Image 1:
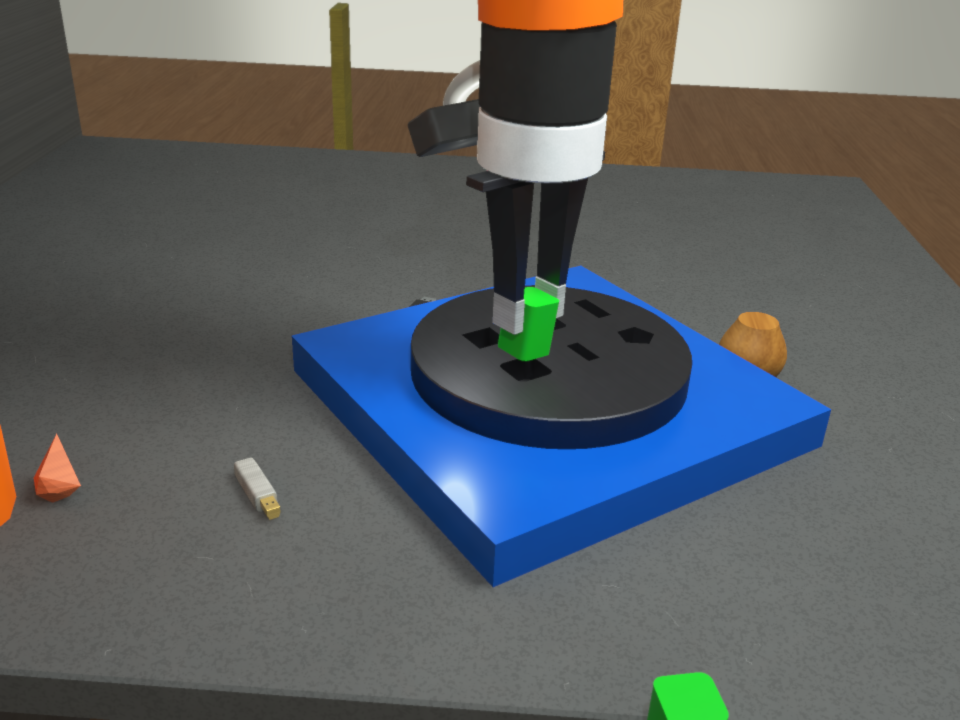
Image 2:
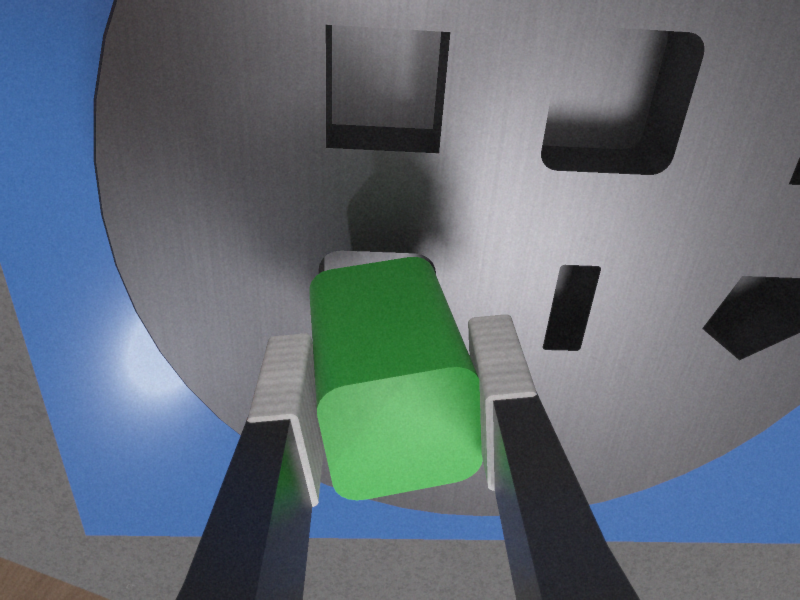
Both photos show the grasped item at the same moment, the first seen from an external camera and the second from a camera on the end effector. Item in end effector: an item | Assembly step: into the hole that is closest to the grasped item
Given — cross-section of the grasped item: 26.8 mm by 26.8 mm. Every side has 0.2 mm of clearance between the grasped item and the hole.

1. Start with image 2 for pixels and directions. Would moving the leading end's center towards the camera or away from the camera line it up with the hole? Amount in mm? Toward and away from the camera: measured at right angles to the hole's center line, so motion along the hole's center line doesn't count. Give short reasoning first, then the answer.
Image 2: leading end at (376, 316), hole at (376, 303)
Image 1: leading end at (523, 349), hole at (525, 368)
Let g be the gap along the axis, d the offset away from image 2's camera, and s the offset to the right in image 2
s ≈ 0.2 mm
In image 2 it looks 2.9 mm out along the axis: 0.52 g + 0.85 d = 2.9
In image 1 it looks 12.3 mm out along the axis: 0.87 g - 0.38 d + 0.31 s = 12.3
Solving: g = 12.3 mm, d = -4.1 mm
Answer: Away, 4.1 mm

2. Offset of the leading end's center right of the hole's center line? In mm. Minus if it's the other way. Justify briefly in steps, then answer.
Leading end at (376, 316), hole at (376, 303)
Gap along the axis ≈ 12.2 mm
Pushed straight in, it lands at (377, 288)
Its miss has a component of 0.9 px right
Scale that way ≈ 4.22 px/mm
Offset = 0.9 / 4.22 = 0.2 mm
Answer: +0.2

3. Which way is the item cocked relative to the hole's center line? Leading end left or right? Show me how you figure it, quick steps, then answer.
Leading end at (376, 316)
30 mm back along its center line: (398, 408)
If it were straight, that would be at (376, 408)
The difference has a component of 21.6 px right
At about 5.64 px/mm, that's 21.6 / 5.64 = 3.8 mm
Its back end leans asin(3.8 / 30) = 7° that way, so its leading end points left
Answer: Left

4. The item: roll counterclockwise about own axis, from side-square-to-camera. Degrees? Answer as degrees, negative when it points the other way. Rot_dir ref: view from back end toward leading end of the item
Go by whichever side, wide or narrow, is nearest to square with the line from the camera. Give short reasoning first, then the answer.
Across its leading end, its midline runs from (315, 326) to (436, 306)
Square to the camera, that would run from (316, 330) to (436, 302)
So it's rolled about 4° clockwise
Answer: -4

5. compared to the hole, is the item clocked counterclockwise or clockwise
counterclockwise

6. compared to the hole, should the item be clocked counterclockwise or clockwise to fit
clockwise
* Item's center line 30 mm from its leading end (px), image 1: (531, 307)
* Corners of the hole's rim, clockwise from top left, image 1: (496, 364), (530, 354), (555, 372), (520, 383)
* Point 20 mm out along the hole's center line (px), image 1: (527, 341)
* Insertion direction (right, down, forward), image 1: [-0.04, 0.87, 0.49]
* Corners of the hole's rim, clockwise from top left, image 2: (318, 249), (438, 254), (428, 351), (319, 347)
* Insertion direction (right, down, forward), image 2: [-0.03, -0.52, 0.85]
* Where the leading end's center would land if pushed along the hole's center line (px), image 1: (522, 365)

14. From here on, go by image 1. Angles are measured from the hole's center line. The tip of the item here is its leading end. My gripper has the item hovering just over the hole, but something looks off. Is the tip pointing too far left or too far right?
Too far left.

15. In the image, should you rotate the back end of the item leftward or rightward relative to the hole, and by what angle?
Leftward, 6°

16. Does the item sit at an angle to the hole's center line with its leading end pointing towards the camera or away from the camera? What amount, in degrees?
Towards, 4°

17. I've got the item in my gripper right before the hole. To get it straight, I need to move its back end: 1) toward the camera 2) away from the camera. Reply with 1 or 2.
1
